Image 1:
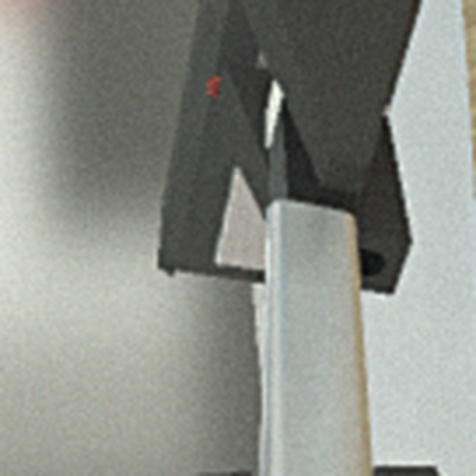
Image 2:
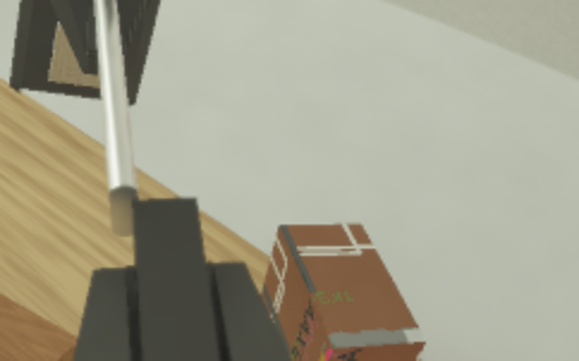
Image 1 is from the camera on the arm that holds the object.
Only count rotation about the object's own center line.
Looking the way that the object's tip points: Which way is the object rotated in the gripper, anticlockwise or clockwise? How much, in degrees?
Clockwise, 14°
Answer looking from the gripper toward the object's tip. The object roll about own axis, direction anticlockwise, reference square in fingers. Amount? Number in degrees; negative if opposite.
-14
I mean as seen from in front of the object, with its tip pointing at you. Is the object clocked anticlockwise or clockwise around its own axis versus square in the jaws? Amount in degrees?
Anticlockwise, 14°
